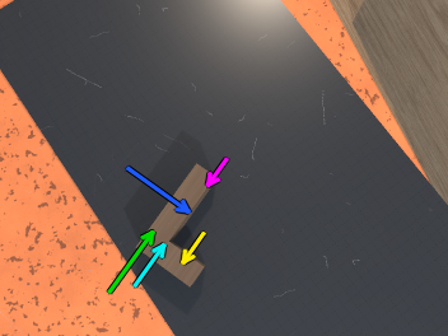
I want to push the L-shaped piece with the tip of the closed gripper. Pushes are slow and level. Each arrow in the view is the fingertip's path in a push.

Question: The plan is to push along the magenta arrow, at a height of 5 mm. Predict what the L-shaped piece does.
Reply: It slides along with almost no turn.

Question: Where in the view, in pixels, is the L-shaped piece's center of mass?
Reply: (178, 227)

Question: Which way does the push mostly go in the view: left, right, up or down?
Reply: down

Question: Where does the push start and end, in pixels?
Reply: From (226, 159) to (208, 184)
